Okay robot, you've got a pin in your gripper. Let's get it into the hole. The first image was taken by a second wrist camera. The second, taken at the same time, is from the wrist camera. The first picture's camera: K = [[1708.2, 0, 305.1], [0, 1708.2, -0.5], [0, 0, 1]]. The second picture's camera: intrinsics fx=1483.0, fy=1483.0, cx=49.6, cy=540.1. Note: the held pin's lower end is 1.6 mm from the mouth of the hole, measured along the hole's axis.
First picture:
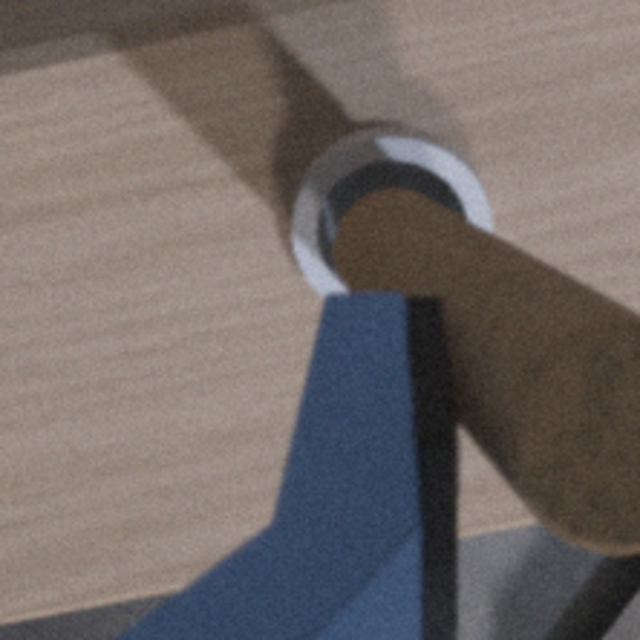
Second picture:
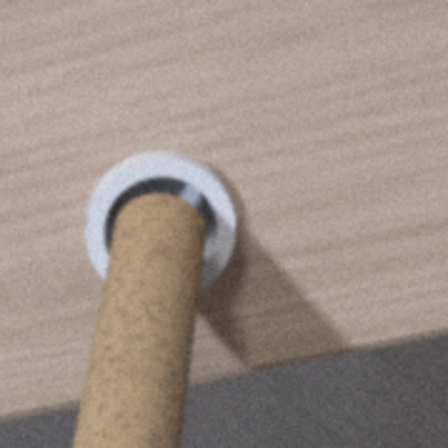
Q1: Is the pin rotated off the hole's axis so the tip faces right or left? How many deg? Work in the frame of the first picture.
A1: 8° left
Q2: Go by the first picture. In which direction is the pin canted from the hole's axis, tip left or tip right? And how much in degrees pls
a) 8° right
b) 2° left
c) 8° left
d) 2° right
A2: c
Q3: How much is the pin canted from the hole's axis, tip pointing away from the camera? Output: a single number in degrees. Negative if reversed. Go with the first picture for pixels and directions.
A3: 16
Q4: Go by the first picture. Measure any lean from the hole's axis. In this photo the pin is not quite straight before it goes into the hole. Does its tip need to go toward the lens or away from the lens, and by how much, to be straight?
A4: Toward the lens, 16°
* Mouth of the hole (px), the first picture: (392,232)
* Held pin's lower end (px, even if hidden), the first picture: (393,249)
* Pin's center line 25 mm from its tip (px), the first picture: (445,292)
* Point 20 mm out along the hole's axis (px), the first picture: (399,340)
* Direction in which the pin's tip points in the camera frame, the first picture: [-0.09, 0.03, 1.00]
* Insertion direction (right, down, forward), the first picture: [0.02, -0.26, 0.96]
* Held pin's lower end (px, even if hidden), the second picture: (160,229)
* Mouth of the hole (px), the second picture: (160,232)
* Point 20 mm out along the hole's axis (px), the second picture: (167,300)
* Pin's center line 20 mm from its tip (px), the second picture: (142,346)
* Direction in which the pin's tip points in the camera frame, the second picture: [0.14, -0.74, 0.66]
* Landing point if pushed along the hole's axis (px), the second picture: (160,224)
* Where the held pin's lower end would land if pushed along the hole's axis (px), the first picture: (392,241)
